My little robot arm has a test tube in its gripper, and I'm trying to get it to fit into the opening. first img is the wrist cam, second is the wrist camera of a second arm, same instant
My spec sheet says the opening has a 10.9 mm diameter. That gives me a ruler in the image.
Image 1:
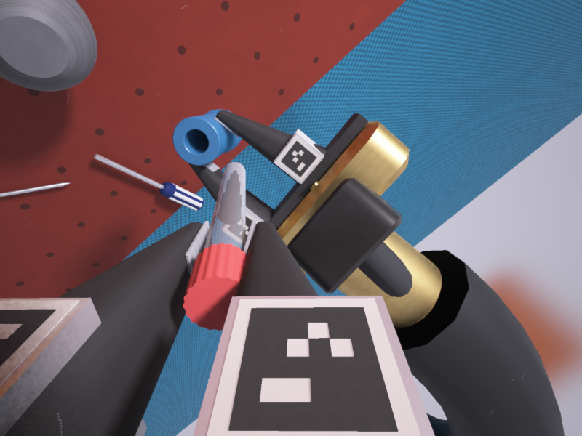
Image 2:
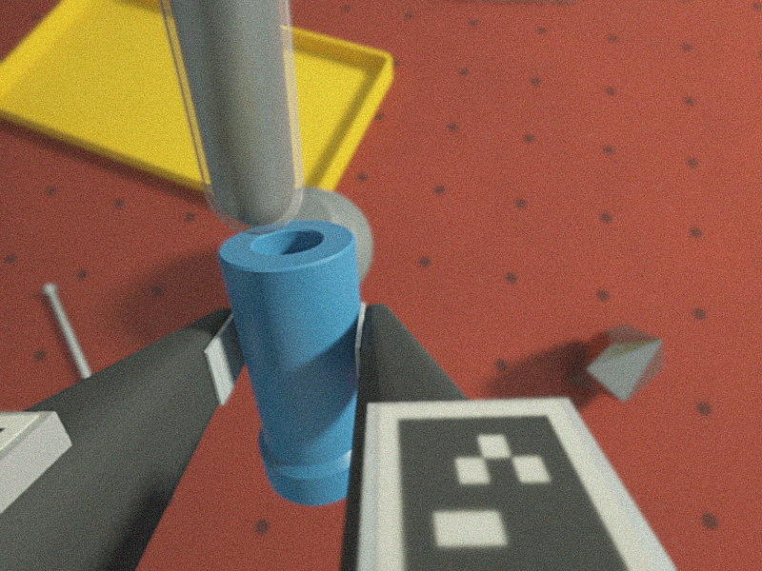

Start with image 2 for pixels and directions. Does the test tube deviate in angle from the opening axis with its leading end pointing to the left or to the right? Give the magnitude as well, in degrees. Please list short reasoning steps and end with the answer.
Leading end at (261, 229)
10 mm back along its center line: (245, 122)
If it were straight, that would be at (240, 119)
The difference has a component of 4.4 px to the right
At about 12.22 px/mm, that's 4.4 / 12.22 = 0.4 mm
Its tail end leans asin(0.4 / 10) = 2° that way, so its leading end points to the left
So: 2° left
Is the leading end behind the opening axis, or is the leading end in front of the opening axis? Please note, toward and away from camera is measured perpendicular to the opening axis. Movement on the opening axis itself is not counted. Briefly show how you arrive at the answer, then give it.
Image 2: leading end at (261, 229), opening at (287, 240)
Image 1: leading end at (235, 170), opening at (196, 142)
Let g be the gap along the axis, d the offset away from image 2's camera, and s the offset to the right in image 2
s ≈ -2.8 mm
In image 2 it looks 1.5 mm out along the axis: 0.94 g + 0.34 d + 0.01 s = 1.5
In image 1 it looks 16.7 mm across the axis (down is positive): -0.69 d - 0.72 s = 16.7
Solving: g = 9.3 mm, d = -21.3 mm
So: In front
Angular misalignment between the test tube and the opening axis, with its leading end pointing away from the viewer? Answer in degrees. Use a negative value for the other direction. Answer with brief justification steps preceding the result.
If it were straight, the test tube would be seen about 72° from end-on
It's seen about 63° from end-on
Its tail end leans 72 - 63 = 9° toward the viewer, so its leading end points away from the viewer
So: +9
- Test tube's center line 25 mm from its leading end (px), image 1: (233, 187)
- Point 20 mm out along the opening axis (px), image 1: (179, 149)
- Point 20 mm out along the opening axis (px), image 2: (265, 101)
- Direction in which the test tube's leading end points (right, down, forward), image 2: [-0.04, 0.81, 0.59]
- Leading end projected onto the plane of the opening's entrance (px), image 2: (277, 309)
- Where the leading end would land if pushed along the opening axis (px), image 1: (239, 165)
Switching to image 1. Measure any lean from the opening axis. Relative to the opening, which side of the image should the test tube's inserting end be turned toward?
Right
